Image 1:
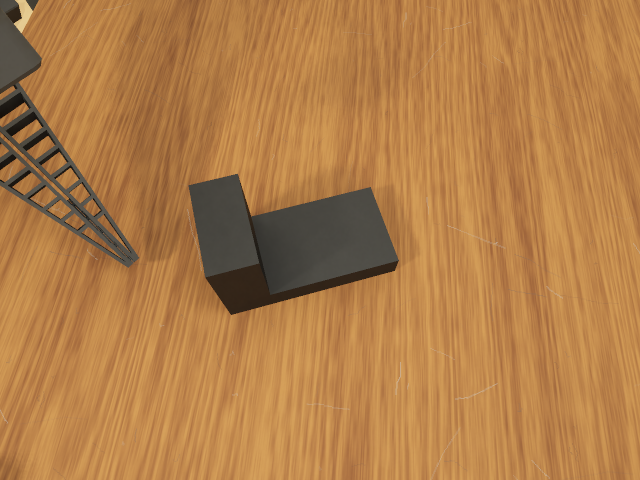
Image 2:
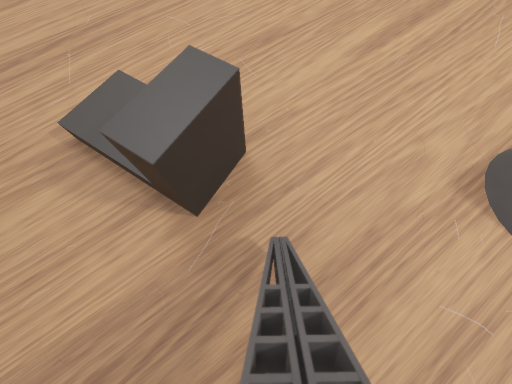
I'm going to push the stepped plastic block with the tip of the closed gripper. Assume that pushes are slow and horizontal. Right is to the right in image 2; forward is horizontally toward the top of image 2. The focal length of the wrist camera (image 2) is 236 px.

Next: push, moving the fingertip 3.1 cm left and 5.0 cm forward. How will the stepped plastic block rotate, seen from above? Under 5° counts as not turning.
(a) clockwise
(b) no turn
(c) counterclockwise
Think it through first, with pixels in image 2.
The push goes from [278, 245] to [216, 150].
In image 2, it goes mostly up.
The center of mass is at [167, 136]. Projected to the push's height, it's at [171, 144].
The push's line passes right of the center of mass.
Pushing up, right of the center of mass, turns it counterclockwise.
Answer: c
